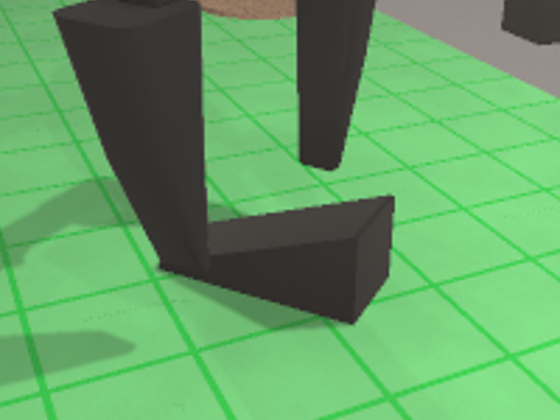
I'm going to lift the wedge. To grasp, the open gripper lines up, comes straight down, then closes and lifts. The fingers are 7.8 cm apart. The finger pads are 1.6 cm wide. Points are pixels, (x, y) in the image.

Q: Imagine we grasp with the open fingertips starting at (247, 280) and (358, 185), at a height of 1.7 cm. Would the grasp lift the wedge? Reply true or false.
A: true
